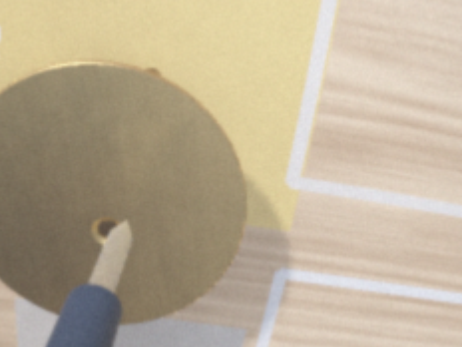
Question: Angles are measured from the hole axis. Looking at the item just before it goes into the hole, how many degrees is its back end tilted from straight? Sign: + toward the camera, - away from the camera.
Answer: +3°
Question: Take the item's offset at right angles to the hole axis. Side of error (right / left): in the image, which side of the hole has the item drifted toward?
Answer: Right
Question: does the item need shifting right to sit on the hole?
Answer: no
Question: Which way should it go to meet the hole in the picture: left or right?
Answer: Left
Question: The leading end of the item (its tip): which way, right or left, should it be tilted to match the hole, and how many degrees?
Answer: Left, 2°
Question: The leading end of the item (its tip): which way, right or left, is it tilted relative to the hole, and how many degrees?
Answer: Right, 2°
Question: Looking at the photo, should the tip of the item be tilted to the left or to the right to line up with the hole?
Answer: To the left.
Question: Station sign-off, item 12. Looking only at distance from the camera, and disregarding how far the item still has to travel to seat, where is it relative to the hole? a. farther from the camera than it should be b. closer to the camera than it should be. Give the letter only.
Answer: b
